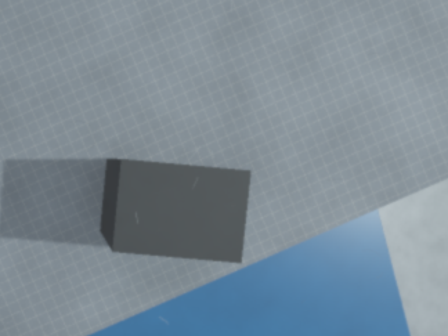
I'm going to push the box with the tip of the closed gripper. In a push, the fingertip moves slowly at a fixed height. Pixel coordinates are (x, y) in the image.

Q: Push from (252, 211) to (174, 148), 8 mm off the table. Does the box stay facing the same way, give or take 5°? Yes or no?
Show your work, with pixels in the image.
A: In the image, it goes mostly left.
The center of mass is at (165, 204). Projected to the push's height, it's at (155, 200).
The push's line passes above the center of mass.
Pushing left, above the center of mass, turns it counterclockwise.
Answer: No
